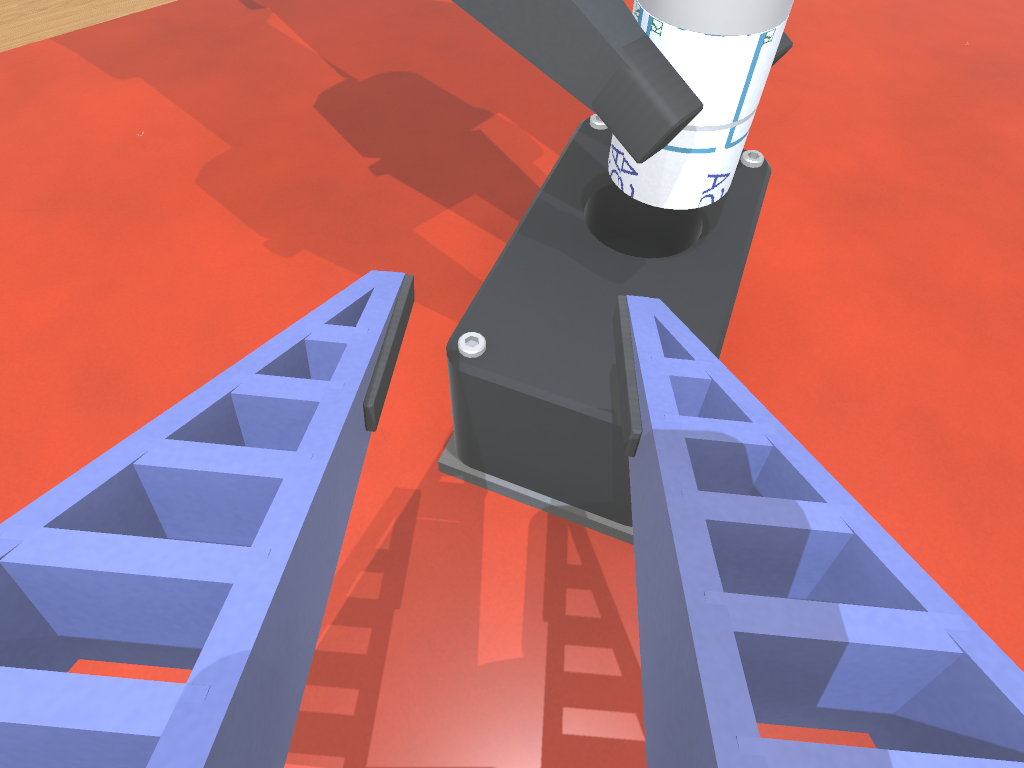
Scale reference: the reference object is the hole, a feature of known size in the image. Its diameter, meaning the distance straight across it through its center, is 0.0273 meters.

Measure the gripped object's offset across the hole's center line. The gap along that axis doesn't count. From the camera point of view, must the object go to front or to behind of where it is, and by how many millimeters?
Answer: To behind, 1.1 mm
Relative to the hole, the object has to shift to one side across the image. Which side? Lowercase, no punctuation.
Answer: left
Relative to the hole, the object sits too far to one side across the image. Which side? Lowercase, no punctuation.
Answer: right
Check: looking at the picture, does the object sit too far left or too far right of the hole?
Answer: Too far right
